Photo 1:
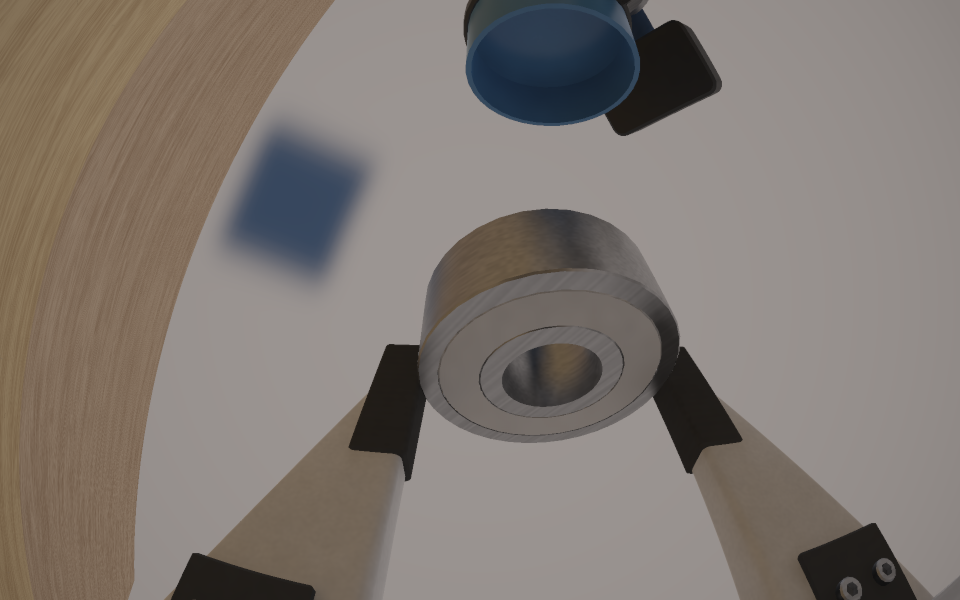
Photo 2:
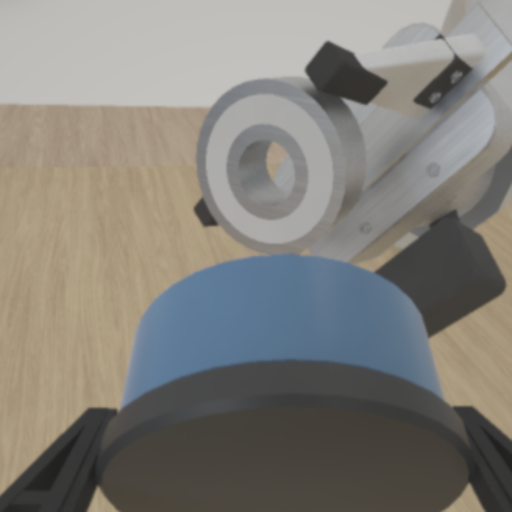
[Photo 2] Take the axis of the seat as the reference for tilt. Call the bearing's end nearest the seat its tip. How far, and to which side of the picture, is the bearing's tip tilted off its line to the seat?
28° to the left
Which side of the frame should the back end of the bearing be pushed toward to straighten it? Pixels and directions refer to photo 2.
Left
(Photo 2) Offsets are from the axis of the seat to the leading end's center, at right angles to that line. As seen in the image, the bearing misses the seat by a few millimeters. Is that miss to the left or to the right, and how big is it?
To the left, 2.0 mm
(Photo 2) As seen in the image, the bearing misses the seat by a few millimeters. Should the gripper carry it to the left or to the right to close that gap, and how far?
To the right, 2.0 mm
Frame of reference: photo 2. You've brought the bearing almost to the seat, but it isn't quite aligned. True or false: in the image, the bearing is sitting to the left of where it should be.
True
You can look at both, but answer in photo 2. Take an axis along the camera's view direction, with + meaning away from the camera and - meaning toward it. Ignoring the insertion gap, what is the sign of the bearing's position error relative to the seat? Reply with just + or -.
+
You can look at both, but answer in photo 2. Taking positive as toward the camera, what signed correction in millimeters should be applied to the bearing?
+7.6 mm
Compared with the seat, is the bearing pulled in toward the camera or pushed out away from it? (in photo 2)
Pushed out
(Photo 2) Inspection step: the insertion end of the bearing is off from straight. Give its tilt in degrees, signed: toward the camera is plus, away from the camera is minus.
22°
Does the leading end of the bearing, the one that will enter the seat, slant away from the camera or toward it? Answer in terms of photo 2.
toward
